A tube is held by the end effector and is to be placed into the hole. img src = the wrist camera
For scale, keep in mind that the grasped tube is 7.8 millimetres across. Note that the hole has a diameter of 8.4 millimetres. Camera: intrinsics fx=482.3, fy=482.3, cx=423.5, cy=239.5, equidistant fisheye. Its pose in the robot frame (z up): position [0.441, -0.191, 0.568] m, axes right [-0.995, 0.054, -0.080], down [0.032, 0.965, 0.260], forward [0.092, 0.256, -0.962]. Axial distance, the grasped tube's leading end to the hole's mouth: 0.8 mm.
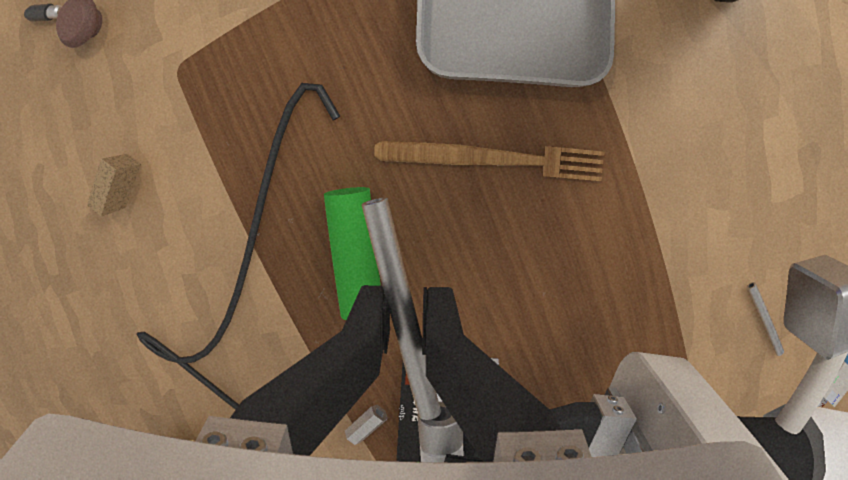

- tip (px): (429, 412)
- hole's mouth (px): (439, 413)
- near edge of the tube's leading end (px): (430, 419)
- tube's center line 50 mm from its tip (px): (394, 278)
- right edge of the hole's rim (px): (452, 412)
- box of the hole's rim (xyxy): [427, 406, 452, 421]
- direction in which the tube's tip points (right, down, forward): [0.22, 0.94, 0.24]
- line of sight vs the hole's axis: 53.2°
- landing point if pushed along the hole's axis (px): (429, 414)

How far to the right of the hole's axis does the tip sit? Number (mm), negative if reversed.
-3

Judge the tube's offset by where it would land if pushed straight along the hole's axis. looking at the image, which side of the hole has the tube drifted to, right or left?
left

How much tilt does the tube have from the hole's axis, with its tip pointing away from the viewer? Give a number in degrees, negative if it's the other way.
-1.7

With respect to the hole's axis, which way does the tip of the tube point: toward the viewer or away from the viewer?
toward

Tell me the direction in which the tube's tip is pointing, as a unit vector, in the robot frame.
[-0.17, 0.99, -0.01]

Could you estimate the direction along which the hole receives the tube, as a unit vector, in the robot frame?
[0.00, 1.00, -0.02]

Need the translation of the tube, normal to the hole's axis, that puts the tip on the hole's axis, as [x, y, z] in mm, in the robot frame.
[-3.4, 0.0, -0.6]

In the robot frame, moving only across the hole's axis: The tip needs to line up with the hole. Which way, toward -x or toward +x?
-x

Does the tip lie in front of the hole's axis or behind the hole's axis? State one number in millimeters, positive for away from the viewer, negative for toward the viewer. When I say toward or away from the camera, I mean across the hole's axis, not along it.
0

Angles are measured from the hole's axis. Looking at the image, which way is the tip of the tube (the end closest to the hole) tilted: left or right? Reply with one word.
right

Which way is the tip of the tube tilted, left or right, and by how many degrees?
Right, 9.4 degrees
